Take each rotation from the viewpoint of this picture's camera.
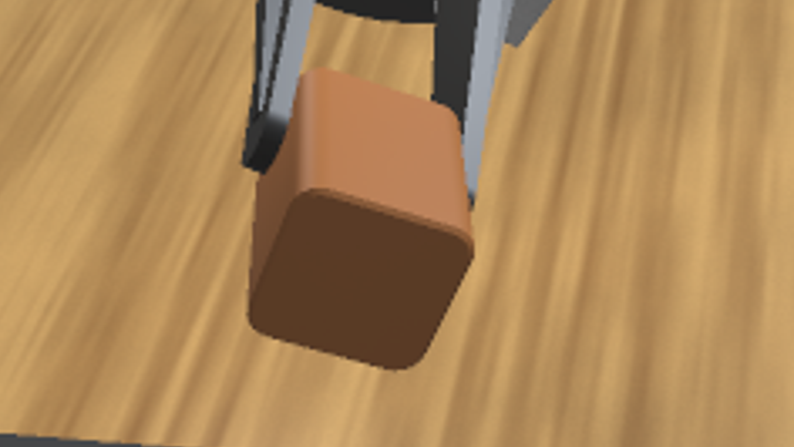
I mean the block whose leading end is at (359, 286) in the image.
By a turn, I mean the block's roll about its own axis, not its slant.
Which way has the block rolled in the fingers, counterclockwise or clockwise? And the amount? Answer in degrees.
Counterclockwise, 5°
